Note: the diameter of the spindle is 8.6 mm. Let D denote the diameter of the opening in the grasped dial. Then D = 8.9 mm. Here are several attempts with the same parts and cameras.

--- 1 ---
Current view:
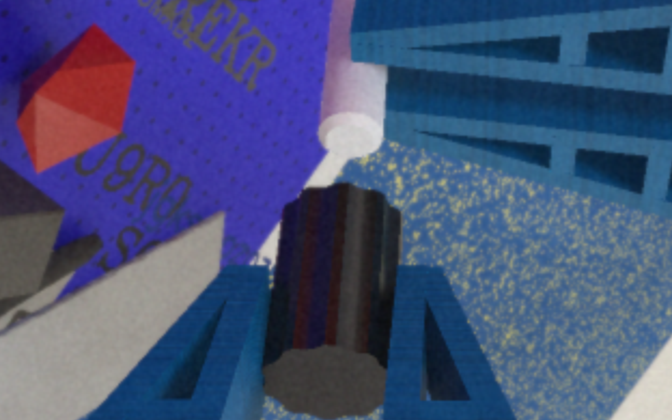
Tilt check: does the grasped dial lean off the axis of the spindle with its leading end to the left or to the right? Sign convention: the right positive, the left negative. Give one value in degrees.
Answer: 0
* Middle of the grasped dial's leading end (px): (342, 222)

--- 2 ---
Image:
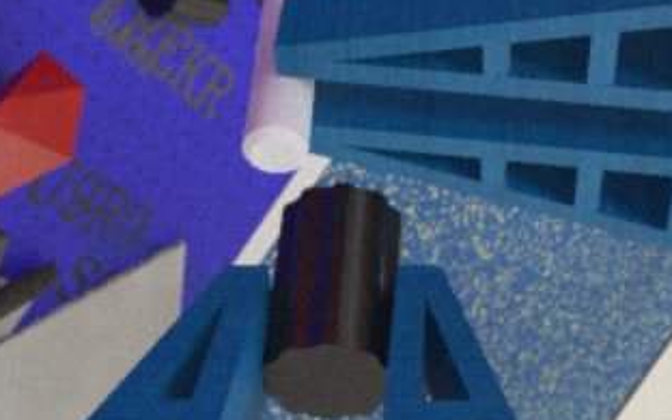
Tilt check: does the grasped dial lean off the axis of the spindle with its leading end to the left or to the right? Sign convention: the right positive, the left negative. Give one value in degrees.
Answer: 1
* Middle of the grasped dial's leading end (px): (342, 223)

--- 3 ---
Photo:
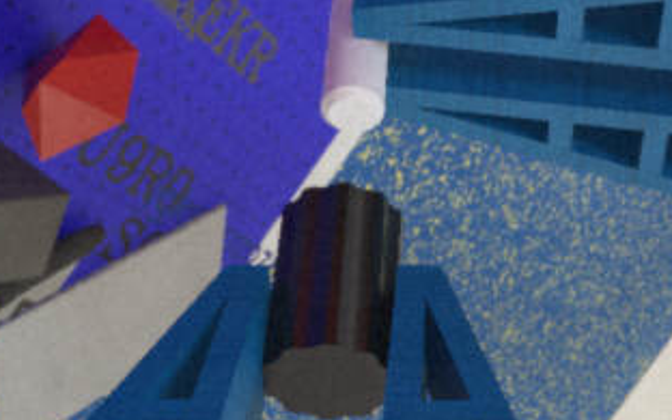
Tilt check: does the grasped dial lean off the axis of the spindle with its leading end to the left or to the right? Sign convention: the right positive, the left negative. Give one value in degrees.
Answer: 0
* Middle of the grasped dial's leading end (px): (342, 223)

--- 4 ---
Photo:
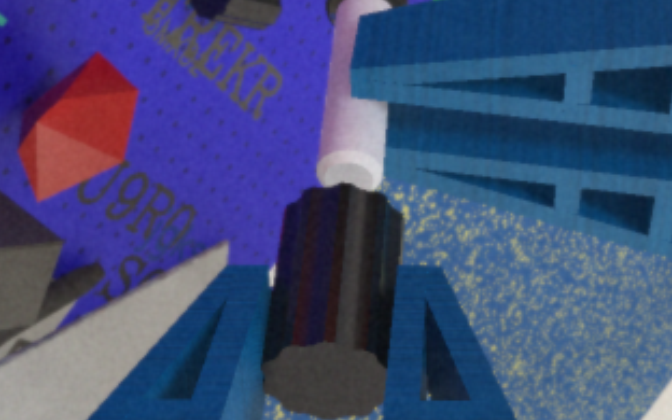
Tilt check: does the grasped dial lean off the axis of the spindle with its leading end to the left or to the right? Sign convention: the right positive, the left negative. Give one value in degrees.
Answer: 0
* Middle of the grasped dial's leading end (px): (344, 224)

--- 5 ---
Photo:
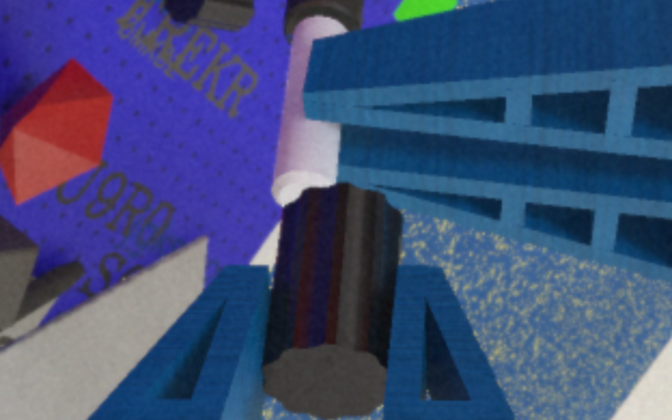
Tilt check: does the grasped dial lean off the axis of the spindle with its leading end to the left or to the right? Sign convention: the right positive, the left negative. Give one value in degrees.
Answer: 0
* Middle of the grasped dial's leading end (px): (342, 223)

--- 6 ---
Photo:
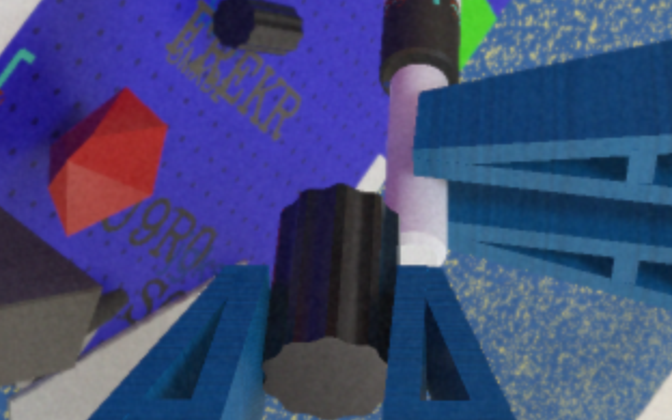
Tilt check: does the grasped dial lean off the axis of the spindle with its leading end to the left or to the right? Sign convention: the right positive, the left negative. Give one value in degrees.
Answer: -1
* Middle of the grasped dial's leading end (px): (340, 227)

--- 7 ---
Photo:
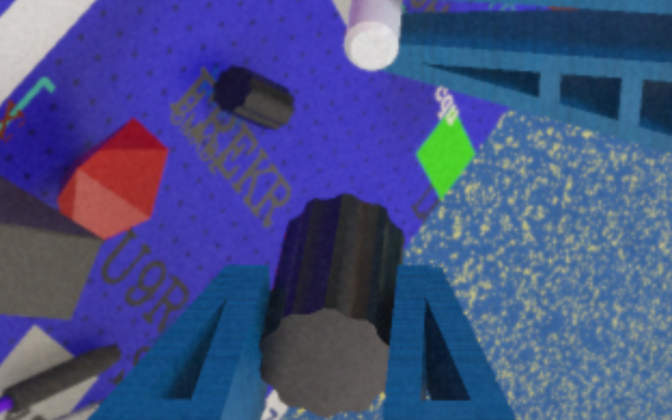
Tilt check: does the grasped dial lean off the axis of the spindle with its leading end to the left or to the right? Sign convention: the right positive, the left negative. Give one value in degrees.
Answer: 1
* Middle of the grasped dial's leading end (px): (344, 244)

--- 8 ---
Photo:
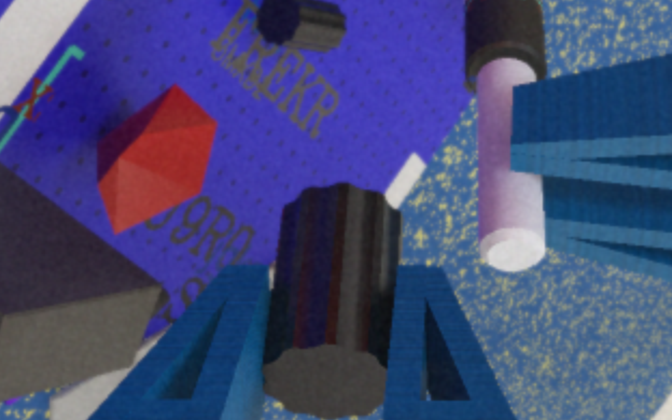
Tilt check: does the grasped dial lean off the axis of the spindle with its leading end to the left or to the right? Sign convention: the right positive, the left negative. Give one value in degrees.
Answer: 0
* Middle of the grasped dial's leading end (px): (342, 223)
